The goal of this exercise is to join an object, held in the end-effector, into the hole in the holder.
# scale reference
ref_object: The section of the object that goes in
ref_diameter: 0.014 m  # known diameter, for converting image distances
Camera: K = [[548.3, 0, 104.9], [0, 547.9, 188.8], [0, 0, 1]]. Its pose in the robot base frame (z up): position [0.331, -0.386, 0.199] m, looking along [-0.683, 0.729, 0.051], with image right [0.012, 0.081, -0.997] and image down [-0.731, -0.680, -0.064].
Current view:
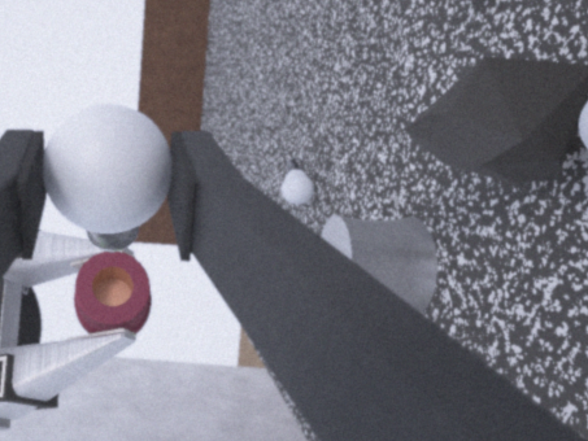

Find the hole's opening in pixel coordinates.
(112, 285)

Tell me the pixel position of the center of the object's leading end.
(112, 228)

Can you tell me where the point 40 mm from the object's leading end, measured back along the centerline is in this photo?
(105, 143)

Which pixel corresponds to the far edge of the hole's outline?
(112, 266)

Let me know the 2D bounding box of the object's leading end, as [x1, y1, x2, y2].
[86, 204, 138, 252]

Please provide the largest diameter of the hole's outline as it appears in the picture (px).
41 px

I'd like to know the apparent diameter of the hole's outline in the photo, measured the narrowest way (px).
39 px

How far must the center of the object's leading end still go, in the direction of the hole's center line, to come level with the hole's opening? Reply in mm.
69.3 mm

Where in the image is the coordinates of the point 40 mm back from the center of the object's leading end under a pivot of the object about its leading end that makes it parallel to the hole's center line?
(111, 142)

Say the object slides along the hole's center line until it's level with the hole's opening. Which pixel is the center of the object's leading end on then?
(113, 305)

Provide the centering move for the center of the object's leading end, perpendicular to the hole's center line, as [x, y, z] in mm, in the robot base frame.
[2.4, 7.0, 0.9]

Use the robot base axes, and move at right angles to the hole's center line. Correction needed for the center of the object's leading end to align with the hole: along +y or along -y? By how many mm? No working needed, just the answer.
+y, 7.0 mm

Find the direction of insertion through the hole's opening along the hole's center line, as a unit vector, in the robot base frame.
[-0.95, 0.32, 0.00]

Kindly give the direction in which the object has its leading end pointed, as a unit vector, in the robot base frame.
[-0.94, 0.33, -0.03]

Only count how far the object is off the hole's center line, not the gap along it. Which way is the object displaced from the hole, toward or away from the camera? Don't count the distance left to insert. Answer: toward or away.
toward

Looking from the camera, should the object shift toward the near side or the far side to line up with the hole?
Far side
